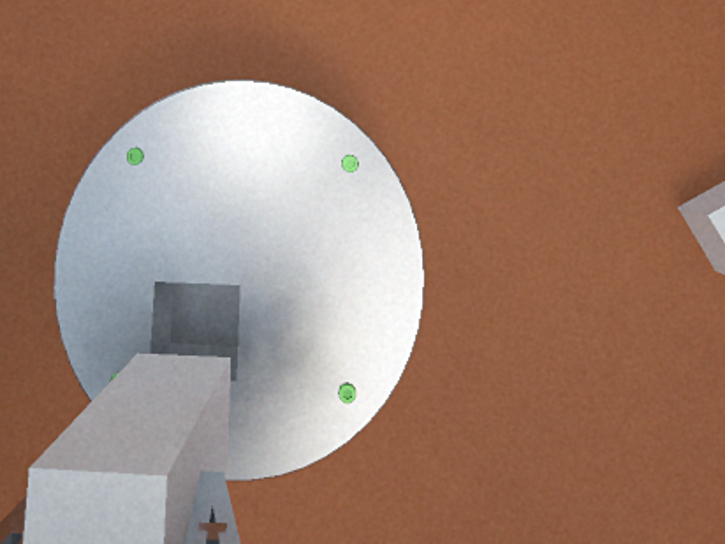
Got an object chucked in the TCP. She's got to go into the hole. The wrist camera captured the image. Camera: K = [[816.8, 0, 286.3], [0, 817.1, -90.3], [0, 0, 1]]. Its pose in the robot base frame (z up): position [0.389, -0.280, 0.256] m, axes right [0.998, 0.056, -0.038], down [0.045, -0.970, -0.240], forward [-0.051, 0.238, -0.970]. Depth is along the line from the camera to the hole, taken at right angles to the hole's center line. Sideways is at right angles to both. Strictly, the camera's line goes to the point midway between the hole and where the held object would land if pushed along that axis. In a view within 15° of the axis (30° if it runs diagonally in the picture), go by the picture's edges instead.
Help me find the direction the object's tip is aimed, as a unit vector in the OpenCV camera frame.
[0.09, 0.24, 0.97]
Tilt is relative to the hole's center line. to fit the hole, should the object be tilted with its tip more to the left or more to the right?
left
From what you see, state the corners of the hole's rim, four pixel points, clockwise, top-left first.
[154, 281], [240, 285], [236, 381], [148, 377]
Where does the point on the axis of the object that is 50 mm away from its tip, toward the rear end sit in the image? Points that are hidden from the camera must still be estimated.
[105, 532]
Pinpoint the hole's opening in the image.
[194, 330]
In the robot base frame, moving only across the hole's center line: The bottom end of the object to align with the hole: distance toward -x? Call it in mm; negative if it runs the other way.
1
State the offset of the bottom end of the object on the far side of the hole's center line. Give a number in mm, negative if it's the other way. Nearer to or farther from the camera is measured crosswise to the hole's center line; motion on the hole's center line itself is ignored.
8
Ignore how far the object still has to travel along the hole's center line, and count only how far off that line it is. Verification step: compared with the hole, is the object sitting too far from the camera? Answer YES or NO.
YES
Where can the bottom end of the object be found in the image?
[181, 408]
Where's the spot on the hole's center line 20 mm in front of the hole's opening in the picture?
[180, 356]
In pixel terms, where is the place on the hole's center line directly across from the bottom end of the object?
[180, 355]
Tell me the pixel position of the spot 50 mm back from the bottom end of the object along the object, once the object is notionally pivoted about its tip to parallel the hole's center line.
[123, 534]
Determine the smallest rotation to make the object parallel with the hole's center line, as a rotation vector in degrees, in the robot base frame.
[0, 3, 0]
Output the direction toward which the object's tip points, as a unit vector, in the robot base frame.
[0.05, 0.00, -1.00]
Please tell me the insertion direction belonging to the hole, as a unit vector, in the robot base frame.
[0.00, 0.00, -1.00]
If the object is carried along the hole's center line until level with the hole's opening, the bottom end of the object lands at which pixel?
[196, 377]
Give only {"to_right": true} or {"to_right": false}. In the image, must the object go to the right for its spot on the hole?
{"to_right": false}
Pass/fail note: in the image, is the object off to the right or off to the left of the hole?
Off to the right
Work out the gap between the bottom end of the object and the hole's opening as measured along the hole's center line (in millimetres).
20 mm
